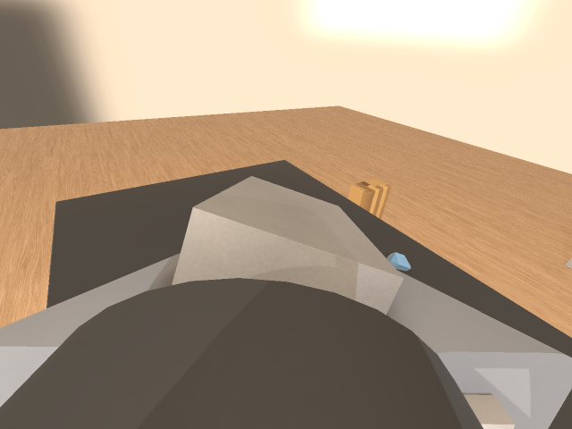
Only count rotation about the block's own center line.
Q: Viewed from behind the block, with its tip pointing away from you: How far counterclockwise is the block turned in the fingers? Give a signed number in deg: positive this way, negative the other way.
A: -19
